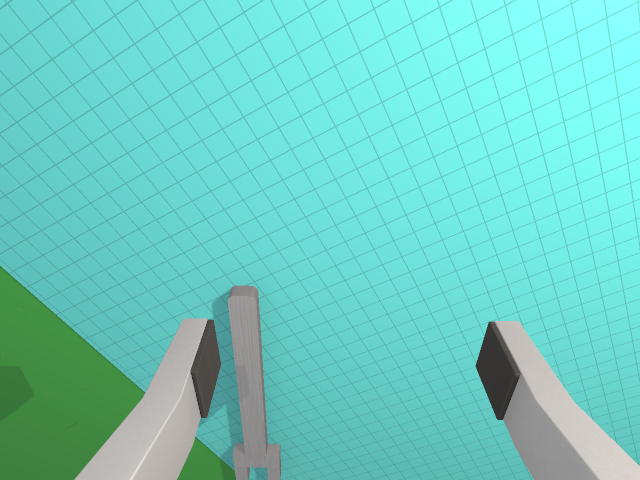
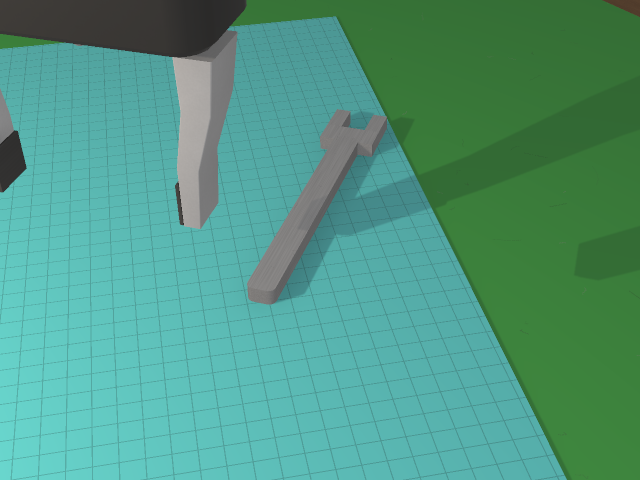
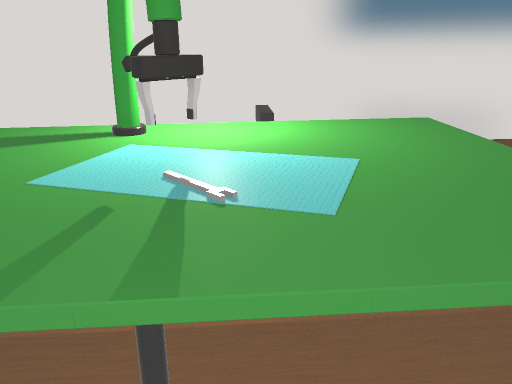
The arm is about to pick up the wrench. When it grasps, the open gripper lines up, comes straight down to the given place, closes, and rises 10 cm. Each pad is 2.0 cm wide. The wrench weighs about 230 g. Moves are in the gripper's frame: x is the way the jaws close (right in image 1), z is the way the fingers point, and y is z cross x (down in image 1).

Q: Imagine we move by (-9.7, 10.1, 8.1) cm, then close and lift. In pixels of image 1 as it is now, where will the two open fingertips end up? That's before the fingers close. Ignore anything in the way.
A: (106, 361) and (242, 362)

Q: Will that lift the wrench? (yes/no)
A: no
